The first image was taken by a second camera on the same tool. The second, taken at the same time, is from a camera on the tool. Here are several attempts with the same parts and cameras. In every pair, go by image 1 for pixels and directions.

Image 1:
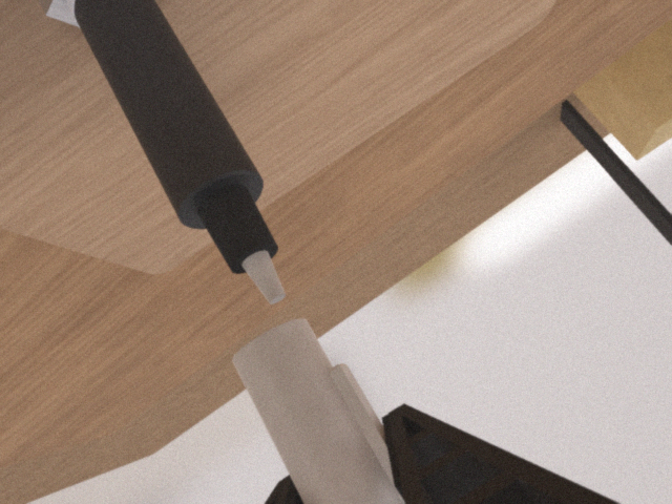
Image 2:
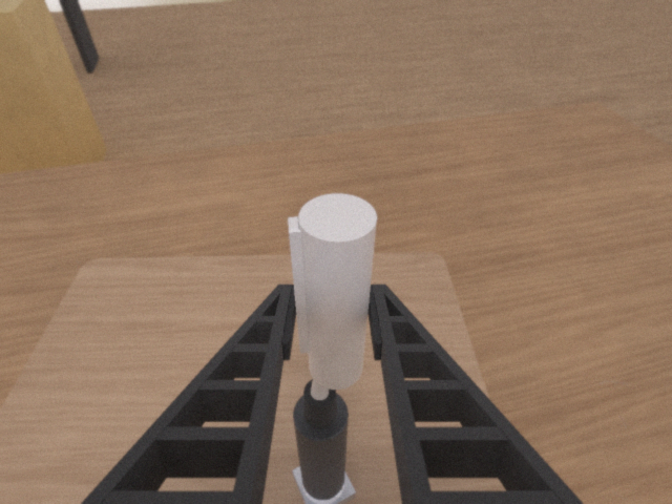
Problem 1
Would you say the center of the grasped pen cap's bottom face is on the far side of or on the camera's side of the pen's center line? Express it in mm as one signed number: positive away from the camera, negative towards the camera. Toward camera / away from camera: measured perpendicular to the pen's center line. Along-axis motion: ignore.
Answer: 1
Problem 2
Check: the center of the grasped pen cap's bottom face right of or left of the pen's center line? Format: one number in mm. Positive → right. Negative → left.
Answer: -5
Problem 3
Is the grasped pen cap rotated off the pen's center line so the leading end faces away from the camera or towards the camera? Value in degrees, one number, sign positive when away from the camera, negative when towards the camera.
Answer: 0.0
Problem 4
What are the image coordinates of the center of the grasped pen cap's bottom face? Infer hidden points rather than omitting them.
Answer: (269, 339)
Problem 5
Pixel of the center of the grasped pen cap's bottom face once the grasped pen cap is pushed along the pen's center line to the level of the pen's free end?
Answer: (255, 313)

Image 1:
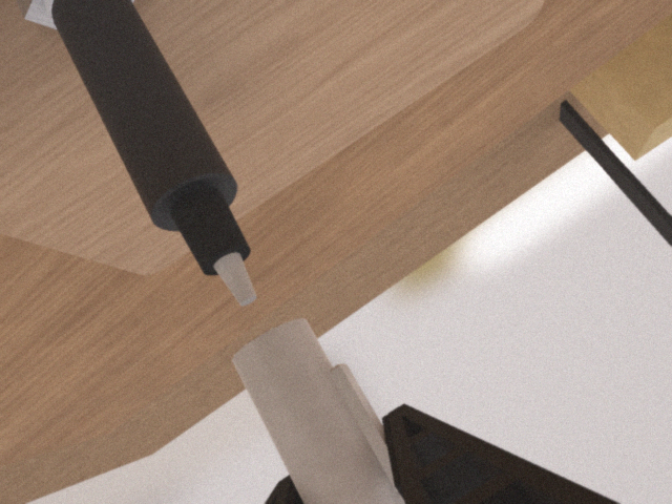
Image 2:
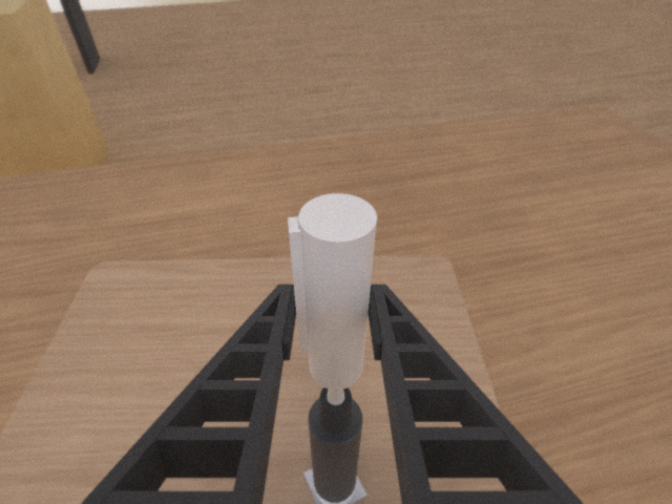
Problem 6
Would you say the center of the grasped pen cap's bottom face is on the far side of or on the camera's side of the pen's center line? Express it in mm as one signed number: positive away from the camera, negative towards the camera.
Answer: 0
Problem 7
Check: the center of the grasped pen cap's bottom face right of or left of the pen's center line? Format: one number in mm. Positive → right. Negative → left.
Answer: 0
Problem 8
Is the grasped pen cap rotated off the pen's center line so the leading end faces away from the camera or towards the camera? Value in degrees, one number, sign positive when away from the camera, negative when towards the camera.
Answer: 0.0
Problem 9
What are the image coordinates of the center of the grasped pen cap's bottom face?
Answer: (269, 339)
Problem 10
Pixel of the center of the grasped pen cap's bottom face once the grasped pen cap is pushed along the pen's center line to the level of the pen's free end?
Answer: (248, 300)

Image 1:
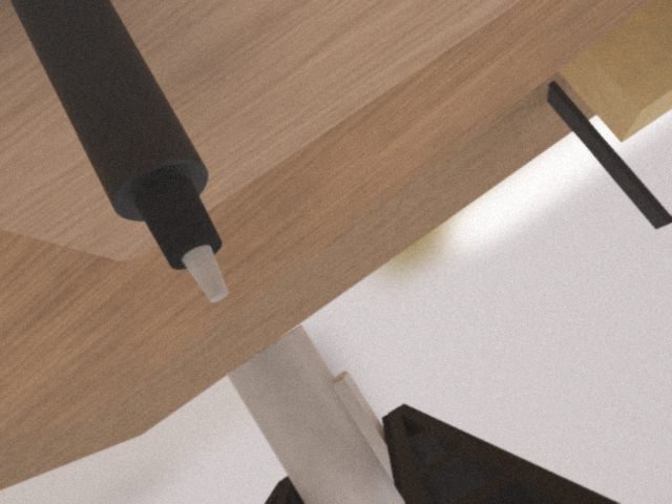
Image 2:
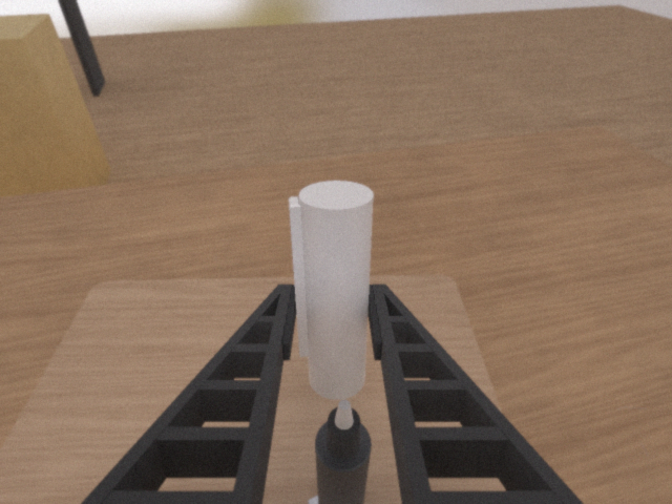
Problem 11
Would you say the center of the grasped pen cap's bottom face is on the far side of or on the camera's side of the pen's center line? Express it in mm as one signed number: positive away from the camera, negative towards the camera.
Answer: 1
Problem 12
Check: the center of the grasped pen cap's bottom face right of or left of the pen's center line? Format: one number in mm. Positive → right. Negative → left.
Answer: 3
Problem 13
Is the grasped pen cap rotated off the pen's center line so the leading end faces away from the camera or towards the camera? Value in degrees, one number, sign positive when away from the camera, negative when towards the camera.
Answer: -9.3
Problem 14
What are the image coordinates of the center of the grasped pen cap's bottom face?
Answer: (264, 348)
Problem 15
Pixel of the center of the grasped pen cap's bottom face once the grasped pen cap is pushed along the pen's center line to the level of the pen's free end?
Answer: (233, 291)

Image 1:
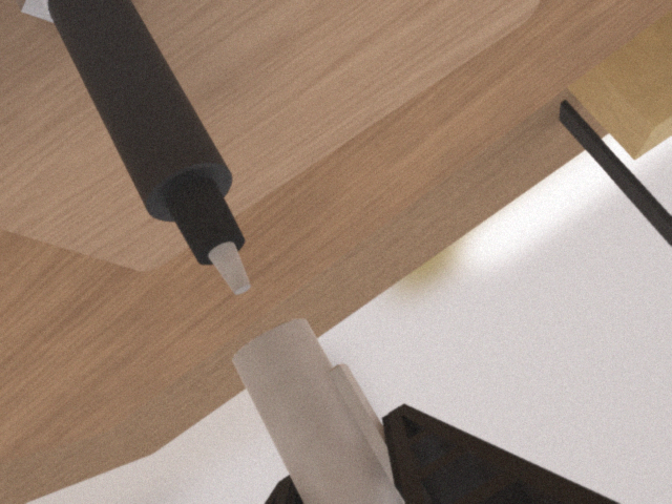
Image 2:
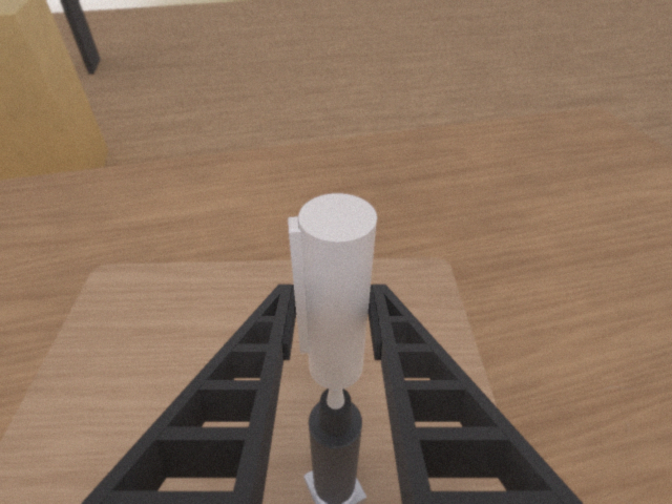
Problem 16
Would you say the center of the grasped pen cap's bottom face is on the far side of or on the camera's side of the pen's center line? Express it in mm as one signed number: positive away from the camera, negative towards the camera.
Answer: 0
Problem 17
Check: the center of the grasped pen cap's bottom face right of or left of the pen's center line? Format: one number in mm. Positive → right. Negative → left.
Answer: 0
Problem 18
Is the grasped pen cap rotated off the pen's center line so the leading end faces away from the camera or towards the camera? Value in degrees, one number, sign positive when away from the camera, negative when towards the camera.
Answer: 0.0
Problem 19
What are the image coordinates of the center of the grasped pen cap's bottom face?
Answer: (269, 339)
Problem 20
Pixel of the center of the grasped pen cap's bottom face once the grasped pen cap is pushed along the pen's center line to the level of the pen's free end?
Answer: (242, 289)

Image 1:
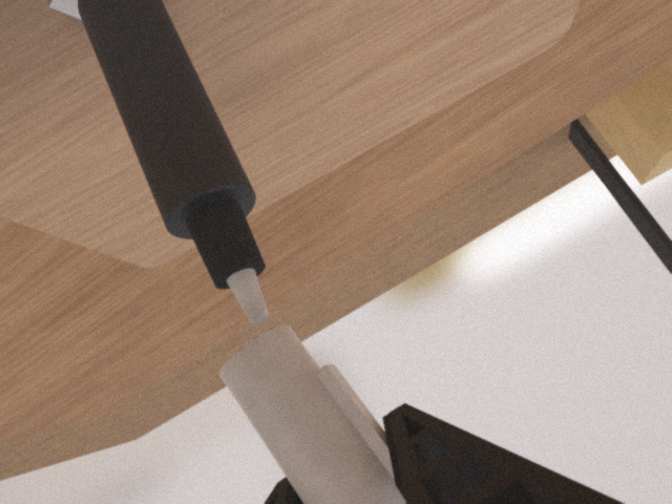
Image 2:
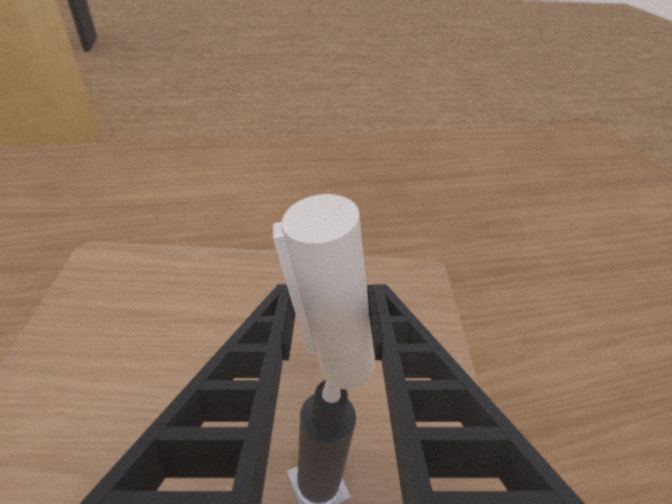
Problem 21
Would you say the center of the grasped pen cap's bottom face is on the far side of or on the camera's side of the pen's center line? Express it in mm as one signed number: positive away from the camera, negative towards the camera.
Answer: 3
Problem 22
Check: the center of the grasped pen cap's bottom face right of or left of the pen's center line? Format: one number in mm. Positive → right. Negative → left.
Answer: -3
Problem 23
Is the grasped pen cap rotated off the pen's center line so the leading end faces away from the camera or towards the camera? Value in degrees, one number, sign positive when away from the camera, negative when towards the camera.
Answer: 3.3
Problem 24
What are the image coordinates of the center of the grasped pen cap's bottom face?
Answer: (255, 350)
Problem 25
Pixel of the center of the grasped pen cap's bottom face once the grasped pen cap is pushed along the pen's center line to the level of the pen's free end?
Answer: (246, 329)
